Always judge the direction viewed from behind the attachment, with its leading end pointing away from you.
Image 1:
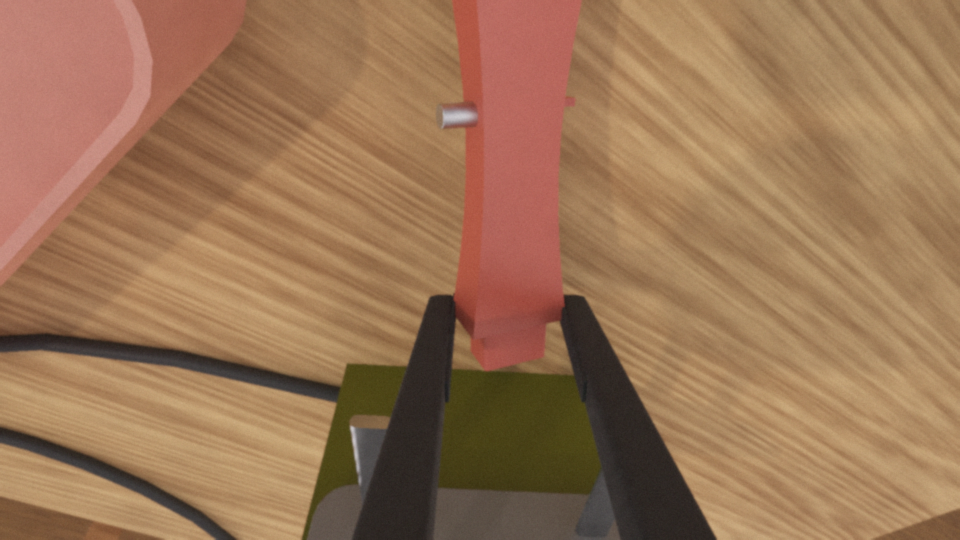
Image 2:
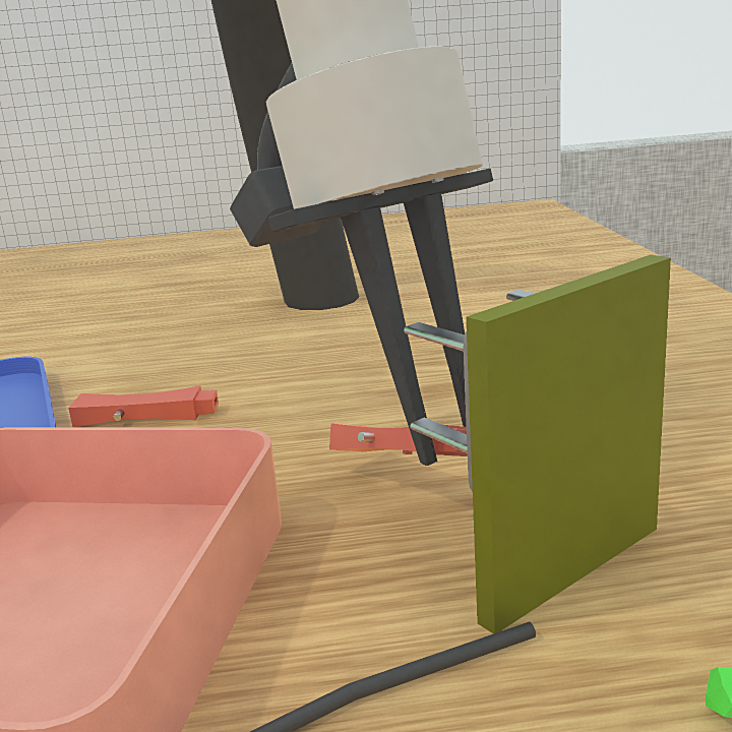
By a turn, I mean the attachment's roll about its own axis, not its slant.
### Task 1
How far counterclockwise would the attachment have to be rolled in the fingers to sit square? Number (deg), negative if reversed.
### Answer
-22.7
